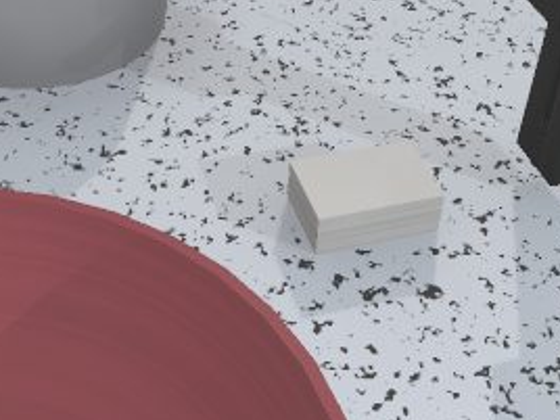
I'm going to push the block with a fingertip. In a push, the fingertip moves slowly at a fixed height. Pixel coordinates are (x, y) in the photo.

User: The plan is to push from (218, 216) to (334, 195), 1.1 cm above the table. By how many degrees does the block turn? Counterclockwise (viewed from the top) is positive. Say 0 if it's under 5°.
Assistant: 0

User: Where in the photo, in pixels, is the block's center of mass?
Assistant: (363, 196)

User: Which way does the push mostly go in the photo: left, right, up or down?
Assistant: right
